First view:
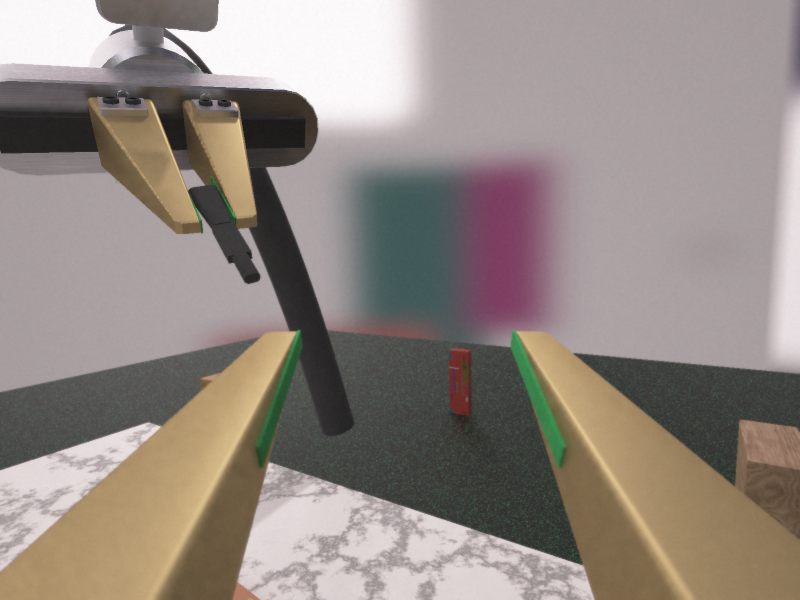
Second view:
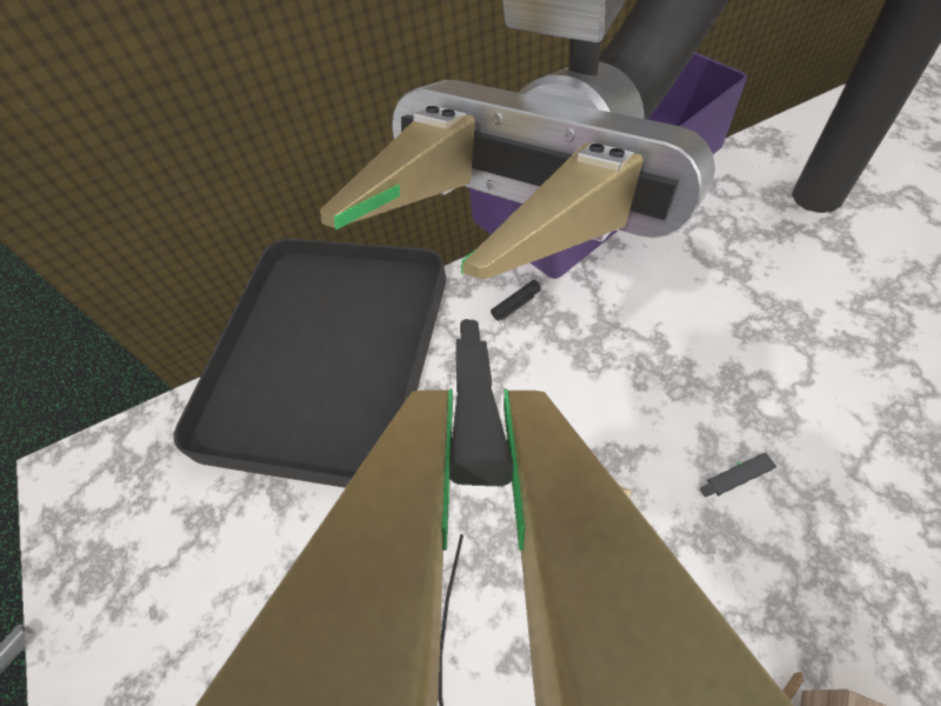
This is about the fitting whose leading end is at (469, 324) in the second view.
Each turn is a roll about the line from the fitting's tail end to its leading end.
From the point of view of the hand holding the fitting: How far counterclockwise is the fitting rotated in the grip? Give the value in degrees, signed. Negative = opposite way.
-4.7
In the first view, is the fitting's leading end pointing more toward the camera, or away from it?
Toward
